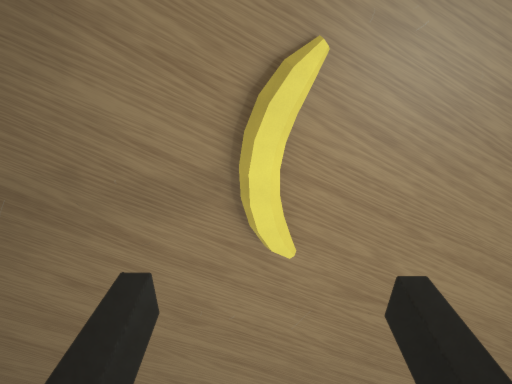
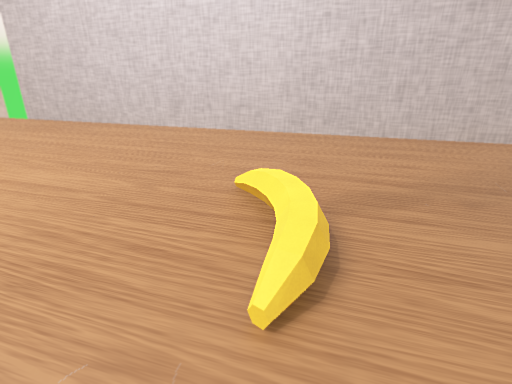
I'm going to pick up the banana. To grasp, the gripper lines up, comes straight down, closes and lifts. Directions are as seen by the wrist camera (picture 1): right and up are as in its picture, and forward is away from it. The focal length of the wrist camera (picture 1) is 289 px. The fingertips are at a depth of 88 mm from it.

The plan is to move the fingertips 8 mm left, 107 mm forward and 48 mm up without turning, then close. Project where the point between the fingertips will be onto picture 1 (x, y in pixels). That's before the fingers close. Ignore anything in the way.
(252, 167)

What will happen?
It's held firmly, and lifts cleanly.
